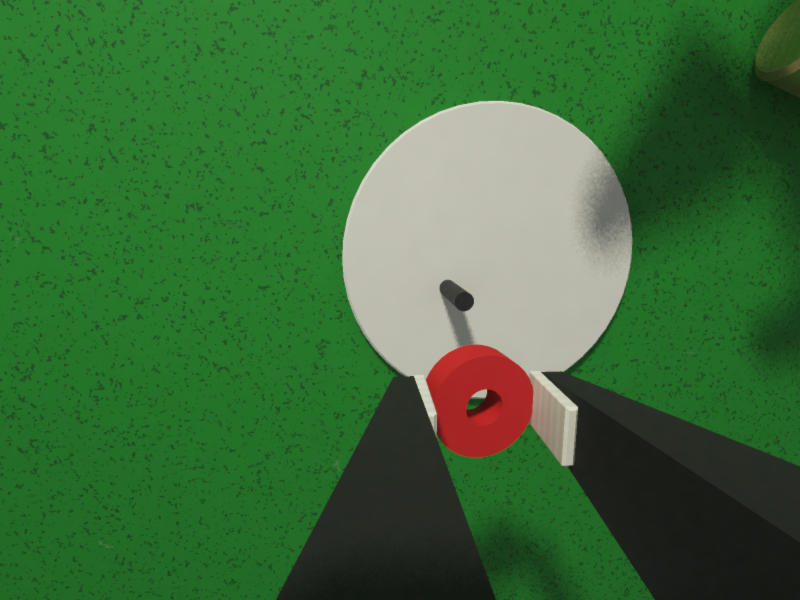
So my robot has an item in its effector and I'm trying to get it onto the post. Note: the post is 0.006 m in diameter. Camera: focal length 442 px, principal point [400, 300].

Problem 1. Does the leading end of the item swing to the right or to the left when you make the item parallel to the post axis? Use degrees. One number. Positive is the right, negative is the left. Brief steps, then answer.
Leading end at [470, 392]
10 mm back along its center line: [490, 414]
If it were straight, that would be at [484, 414]
The difference has a component of 6.4 px to the right
At about 5.24 px/mm, that's 6.4 / 5.24 = 1.2 mm
Its back end leans asin(1.2 / 10) = 7° that way, so its leading end points to the left
Final answer: 7
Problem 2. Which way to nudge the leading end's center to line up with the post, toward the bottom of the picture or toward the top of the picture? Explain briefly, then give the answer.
Leading end at [470, 392], post at [464, 301]
Gap along the axis ≈ 44.6 mm
Pushed straight on, it lands at [432, 334]
Its miss has a component of 31.8 px toward the bottom of the picture
Scale that way ≈ 3.18 px/mm
Offset = 31.8 / 3.18 = 10.0 mm
Final answer: Up
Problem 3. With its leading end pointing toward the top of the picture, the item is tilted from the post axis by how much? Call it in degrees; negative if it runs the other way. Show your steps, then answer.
Leading end at [470, 392]
10 mm back along its center line: [490, 414]
If it were straight, that would be at [484, 414]
The difference has a component of 0.5 px toward the bottom of the picture
At about 4.99 px/mm, that's 0.5 / 4.99 = 0.1 mm
Its back end leans asin(0.1 / 10) = 1° that way, so its leading end points toward the top of the picture
Final answer: 1
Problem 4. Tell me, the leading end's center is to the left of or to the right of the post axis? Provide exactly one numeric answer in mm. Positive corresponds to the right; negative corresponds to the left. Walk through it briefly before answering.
Leading end at [470, 392], post at [464, 301]
Gap along the axis ≈ 44.6 mm
Pushed straight on, it lands at [432, 334]
Its miss has a component of 31.3 px to the left
Scale that way ≈ 3.22 px/mm
Offset = 31.3 / 3.22 = 9.7 mm
Final answer: -9.7
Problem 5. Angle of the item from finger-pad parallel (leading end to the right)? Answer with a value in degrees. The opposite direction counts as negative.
-9
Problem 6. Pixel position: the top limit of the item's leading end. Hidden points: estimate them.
[472, 344]
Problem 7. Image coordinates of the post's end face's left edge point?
[454, 301]
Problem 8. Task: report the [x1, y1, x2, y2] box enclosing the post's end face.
[454, 292, 474, 311]
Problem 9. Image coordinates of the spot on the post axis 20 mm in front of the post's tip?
[483, 317]
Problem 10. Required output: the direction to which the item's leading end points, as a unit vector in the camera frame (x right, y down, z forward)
[-0.23, -0.20, 0.95]
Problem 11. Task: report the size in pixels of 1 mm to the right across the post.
3.2
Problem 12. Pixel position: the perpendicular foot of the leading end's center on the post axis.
[517, 345]
